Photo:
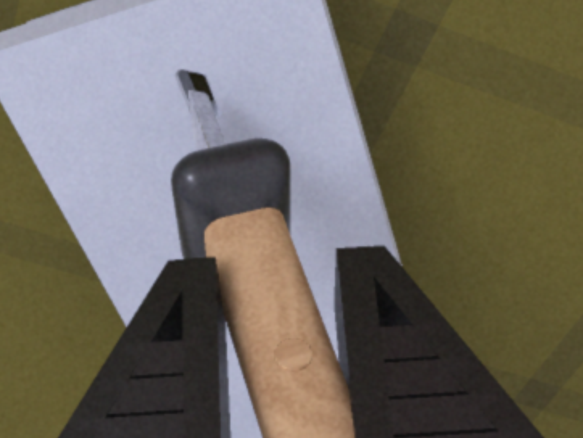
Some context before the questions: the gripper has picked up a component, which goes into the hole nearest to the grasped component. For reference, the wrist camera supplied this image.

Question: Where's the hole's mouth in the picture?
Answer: (200, 98)
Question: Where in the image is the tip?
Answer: (199, 110)
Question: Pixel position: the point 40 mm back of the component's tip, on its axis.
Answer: (292, 378)
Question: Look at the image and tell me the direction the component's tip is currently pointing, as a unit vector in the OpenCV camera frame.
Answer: [-0.26, -0.81, 0.53]
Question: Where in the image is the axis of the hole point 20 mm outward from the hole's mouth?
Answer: (190, 190)
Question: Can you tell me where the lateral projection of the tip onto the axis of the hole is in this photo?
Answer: (198, 111)
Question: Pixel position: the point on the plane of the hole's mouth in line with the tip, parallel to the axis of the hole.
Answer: (200, 97)
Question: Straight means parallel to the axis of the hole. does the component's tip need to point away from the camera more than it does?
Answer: yes
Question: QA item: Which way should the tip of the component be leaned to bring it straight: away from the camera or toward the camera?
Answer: The tip should be leaned 10.6° away from the camera.
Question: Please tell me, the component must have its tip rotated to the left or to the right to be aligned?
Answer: To the right.
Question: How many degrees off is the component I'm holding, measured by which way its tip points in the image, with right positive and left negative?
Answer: -17.5°
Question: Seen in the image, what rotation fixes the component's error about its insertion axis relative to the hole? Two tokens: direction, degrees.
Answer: anticlockwise 14.7
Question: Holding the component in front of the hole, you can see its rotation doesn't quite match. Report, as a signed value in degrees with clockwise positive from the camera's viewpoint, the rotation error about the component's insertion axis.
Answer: +14.7 degrees
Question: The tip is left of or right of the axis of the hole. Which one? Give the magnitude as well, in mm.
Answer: 0 mm
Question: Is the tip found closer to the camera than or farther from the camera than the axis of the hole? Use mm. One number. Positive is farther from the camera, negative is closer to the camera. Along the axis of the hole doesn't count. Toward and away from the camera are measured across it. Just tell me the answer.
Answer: 0
